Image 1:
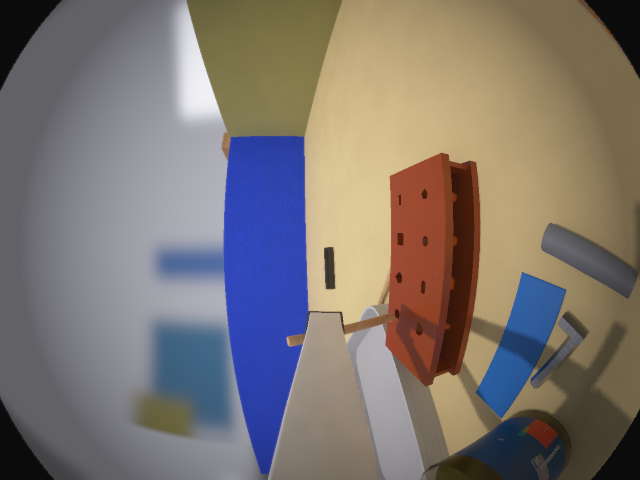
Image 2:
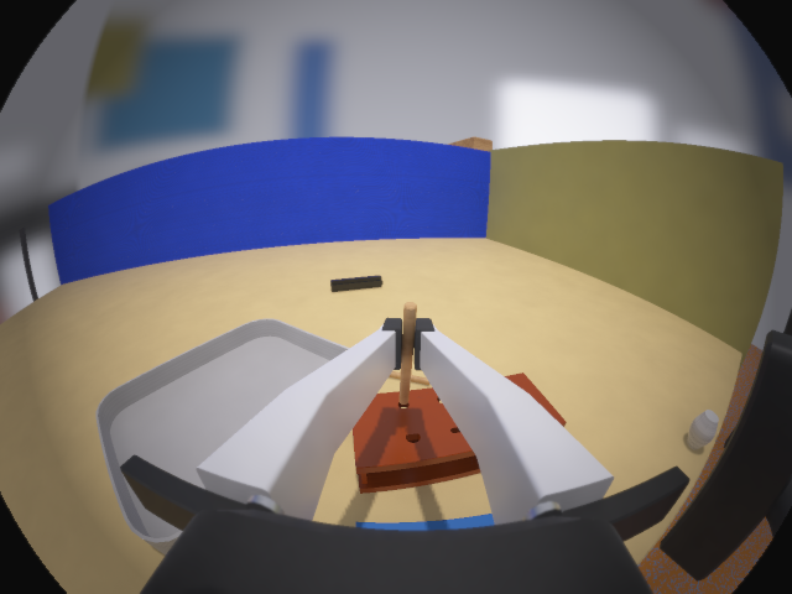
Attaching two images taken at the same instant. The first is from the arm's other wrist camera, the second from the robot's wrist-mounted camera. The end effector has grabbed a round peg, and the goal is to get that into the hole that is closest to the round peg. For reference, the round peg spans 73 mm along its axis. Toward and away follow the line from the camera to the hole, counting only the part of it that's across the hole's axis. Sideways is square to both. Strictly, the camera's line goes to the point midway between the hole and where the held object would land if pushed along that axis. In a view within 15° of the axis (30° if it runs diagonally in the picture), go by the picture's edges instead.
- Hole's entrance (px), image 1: [396, 313]
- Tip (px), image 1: [392, 316]
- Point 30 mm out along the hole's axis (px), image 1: [357, 319]
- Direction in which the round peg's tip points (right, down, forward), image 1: [0.92, -0.06, 0.39]
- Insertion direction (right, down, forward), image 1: [0.98, -0.02, 0.19]
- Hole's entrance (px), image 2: [403, 404]
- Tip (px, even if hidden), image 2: [403, 401]
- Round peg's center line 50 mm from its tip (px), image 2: [408, 343]
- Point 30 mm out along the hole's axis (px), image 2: [405, 367]
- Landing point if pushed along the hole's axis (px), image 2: [403, 407]
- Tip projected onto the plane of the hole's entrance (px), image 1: [398, 315]

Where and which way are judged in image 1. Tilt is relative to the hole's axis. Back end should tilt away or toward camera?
away

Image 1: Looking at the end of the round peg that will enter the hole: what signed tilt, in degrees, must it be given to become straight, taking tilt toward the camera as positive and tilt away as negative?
10°

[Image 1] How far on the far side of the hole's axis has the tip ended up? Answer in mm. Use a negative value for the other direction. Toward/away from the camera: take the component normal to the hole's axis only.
-1.9

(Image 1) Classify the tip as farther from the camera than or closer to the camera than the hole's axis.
Closer

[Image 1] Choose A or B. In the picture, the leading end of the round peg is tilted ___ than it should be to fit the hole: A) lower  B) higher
B

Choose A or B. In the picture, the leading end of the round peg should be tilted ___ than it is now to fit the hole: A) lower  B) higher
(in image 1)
A
